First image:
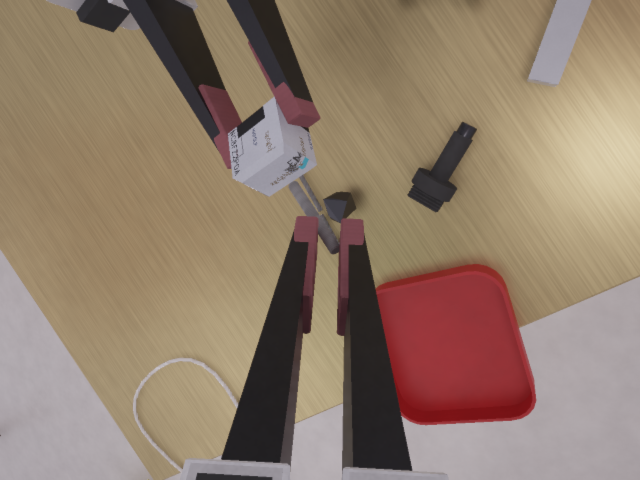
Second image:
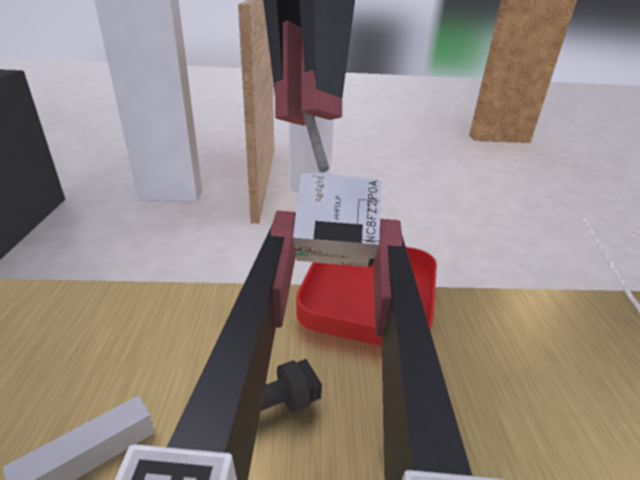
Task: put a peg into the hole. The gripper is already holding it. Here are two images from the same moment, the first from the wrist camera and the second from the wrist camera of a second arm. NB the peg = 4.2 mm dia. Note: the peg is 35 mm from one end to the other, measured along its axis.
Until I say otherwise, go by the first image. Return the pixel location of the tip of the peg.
x=292, y=184
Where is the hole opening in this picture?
x=293, y=168
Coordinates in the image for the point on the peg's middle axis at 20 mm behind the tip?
x=316, y=220
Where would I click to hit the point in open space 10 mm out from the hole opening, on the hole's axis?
x=297, y=189
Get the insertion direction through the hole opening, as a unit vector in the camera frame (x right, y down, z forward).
[-0.19, -0.87, 0.46]
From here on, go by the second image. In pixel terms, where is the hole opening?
x=319, y=187
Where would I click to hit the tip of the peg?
x=324, y=169
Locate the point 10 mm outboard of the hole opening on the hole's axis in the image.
x=322, y=165
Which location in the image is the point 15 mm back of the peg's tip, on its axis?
x=315, y=139
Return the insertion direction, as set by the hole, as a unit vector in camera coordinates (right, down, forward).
[-0.08, 0.91, -0.40]
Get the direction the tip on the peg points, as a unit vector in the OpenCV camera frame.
[0.23, 0.87, -0.44]
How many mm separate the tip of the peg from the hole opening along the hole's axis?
8 mm
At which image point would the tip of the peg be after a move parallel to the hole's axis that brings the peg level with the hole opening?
x=322, y=186
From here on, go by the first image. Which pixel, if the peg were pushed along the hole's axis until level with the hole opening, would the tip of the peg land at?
x=290, y=169
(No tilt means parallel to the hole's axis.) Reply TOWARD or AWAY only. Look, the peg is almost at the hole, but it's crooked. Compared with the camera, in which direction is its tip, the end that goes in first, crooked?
AWAY
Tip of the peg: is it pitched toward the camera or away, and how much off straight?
Away, 8°
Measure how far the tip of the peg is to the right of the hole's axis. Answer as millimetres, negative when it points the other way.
-1
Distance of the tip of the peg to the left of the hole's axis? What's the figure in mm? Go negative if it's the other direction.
1
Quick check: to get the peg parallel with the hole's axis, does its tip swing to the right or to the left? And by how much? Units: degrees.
17° right
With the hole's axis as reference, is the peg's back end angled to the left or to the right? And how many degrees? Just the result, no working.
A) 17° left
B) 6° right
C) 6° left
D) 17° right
D
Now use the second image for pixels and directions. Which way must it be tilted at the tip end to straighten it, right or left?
left
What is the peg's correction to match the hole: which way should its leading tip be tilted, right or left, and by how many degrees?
Left, 18 degrees
